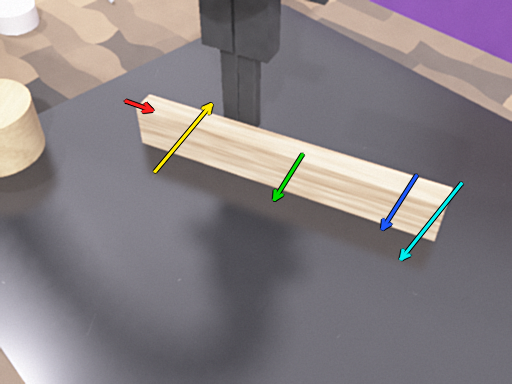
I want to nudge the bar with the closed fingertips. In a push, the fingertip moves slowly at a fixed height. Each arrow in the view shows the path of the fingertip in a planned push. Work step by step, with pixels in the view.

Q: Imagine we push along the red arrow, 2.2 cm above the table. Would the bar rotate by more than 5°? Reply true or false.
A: Center of mass: (282, 163)
Path: (126, 101) to (152, 110)
The line of the push goes through the center of mass.
That leaves almost no lever to turn it.
Answer: false
